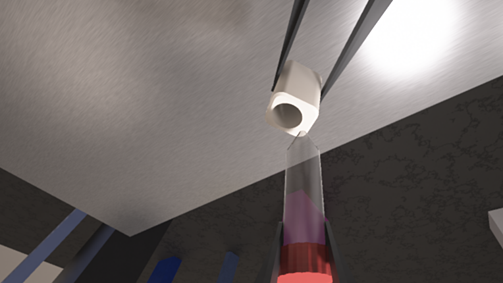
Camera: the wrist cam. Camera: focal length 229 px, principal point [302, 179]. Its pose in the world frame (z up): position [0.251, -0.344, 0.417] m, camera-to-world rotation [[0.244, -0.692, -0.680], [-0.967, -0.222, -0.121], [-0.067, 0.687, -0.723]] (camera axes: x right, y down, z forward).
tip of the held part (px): [302, 133]
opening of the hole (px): [287, 116]
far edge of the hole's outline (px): [285, 128]
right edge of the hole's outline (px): [302, 119]
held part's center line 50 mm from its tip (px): [303, 181]
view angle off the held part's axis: 41.7°
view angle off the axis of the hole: 39.3°
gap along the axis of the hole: 11.5 mm
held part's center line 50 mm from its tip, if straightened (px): [294, 181]
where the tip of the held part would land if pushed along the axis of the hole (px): [304, 124]
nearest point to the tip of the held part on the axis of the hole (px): [284, 125]
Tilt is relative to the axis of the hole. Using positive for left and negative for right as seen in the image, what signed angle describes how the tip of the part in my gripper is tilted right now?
6.7°
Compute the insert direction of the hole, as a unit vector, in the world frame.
[0.18, 0.00, -0.98]
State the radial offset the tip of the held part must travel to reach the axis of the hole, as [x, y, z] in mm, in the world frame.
[3.4, 15.6, 0.6]
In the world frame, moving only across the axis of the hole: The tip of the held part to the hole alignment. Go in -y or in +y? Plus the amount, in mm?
+y, 15.6 mm
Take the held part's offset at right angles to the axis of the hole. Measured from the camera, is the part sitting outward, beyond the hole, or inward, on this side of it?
Outward
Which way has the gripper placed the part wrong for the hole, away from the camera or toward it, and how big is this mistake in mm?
Away from the camera, 4.2 mm.
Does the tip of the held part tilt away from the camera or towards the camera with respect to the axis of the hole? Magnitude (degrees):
away, 1.6°
